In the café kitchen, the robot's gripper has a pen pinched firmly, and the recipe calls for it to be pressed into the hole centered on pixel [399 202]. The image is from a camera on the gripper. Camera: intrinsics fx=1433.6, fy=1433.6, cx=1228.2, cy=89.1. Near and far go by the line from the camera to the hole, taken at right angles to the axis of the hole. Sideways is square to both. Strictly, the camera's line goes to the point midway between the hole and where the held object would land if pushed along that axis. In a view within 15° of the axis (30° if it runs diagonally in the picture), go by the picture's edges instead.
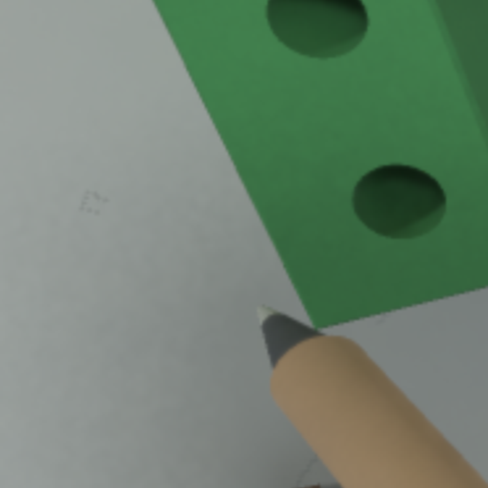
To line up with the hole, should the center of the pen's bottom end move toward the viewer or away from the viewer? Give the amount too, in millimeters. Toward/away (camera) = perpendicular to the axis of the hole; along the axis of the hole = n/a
8.7 mm toward
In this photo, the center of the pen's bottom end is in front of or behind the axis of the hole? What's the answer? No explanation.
behind
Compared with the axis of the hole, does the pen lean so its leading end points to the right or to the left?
left
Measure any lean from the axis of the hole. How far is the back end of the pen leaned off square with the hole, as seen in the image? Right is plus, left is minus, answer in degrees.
26°
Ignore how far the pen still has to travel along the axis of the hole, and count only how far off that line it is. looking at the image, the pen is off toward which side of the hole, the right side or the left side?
the left side
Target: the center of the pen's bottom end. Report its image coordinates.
(262, 308)
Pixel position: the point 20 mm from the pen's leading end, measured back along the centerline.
(332, 390)
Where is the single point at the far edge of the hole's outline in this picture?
(380, 234)
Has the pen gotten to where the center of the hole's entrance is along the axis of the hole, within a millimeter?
no
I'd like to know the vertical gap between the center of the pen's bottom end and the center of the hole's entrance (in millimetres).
14.1
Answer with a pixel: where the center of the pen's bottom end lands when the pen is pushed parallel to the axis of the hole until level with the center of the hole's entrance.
(304, 241)
